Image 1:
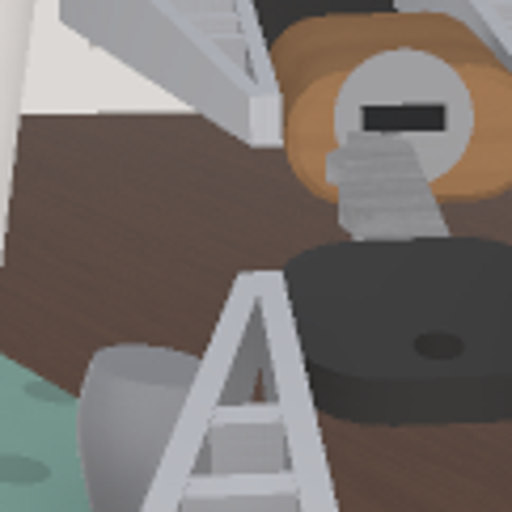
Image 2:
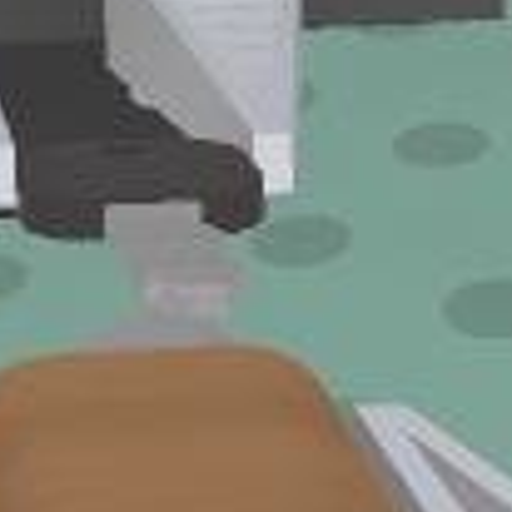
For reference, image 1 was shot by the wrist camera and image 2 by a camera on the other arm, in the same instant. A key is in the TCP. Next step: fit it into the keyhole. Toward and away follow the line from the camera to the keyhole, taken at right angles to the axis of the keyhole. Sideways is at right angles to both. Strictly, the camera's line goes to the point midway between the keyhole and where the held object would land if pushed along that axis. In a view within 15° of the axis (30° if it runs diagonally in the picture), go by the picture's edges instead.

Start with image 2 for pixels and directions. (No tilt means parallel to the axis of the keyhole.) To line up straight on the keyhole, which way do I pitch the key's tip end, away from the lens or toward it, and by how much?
Away from the lens, 6°
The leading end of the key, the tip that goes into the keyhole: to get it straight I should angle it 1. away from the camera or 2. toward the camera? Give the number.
1
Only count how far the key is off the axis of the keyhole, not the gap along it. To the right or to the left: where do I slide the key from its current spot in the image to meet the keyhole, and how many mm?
To the left, 7 mm
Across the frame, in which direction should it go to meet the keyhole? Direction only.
left
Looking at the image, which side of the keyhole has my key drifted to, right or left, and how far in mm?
Right, 7 mm
